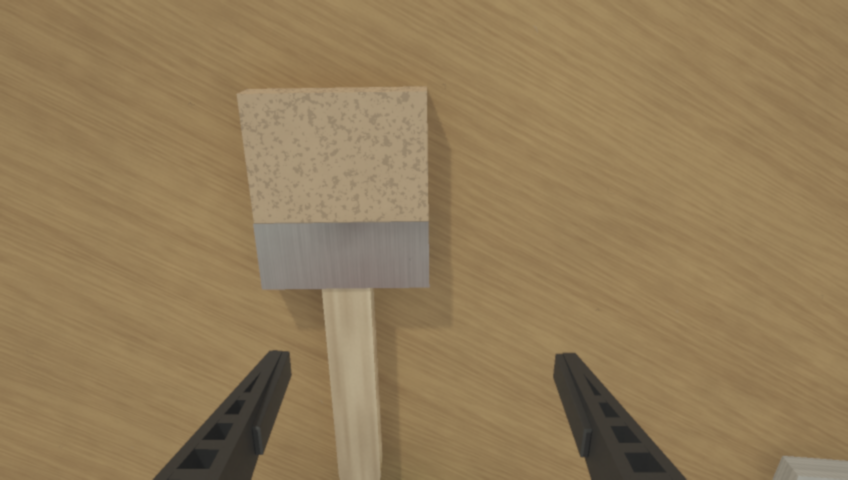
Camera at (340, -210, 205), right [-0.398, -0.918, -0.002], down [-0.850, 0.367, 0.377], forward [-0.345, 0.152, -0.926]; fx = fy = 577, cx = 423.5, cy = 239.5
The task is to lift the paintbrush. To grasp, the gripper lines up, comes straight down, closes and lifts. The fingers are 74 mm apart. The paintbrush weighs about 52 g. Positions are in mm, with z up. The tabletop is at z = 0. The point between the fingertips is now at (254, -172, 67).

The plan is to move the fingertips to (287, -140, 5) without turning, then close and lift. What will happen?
A finger hits the paintbrush on the way in.

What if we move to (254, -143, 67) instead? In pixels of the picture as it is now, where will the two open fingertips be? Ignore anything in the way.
(202, 396) and (458, 398)

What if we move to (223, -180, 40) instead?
(370, 380) and (586, 381)

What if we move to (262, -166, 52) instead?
(273, 321) and (517, 323)

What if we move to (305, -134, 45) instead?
(112, 229) and (362, 231)

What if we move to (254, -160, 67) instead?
(253, 376) and (512, 378)

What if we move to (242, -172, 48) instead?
(322, 359) and (554, 360)
